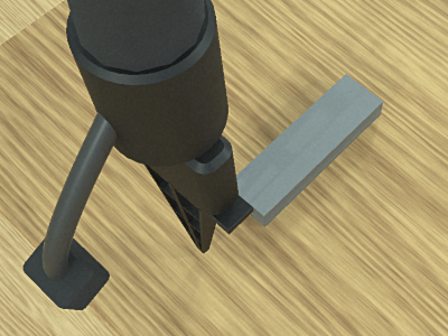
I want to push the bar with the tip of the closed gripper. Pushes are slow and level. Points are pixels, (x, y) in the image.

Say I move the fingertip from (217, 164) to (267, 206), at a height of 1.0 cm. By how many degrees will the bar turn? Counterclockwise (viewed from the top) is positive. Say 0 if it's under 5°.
24
